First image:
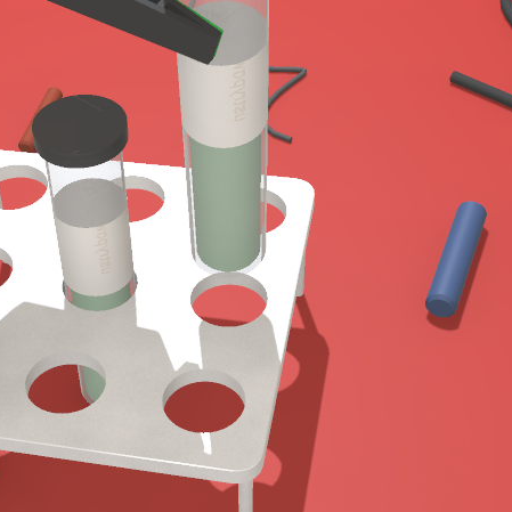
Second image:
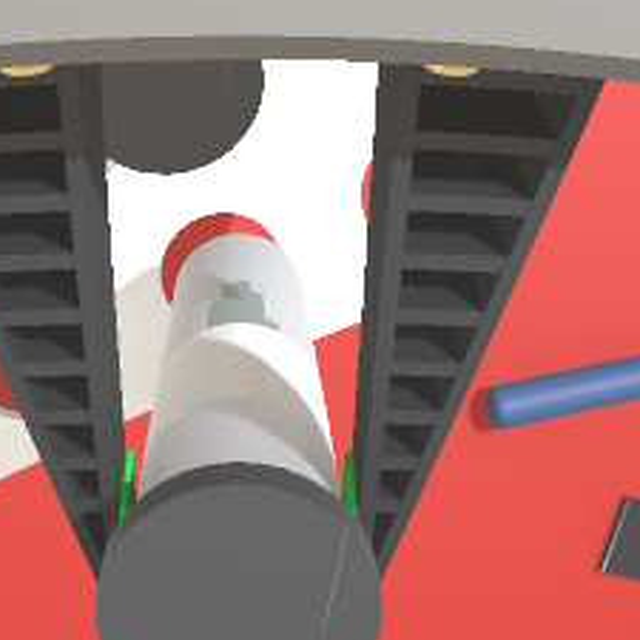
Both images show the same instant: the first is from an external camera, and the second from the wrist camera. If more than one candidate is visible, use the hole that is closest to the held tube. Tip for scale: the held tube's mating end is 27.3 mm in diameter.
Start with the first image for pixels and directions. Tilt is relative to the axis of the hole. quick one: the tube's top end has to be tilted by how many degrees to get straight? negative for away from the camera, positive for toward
-9°
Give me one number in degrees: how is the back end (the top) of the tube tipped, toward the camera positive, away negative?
+9°
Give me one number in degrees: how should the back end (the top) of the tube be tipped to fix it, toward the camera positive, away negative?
-9°
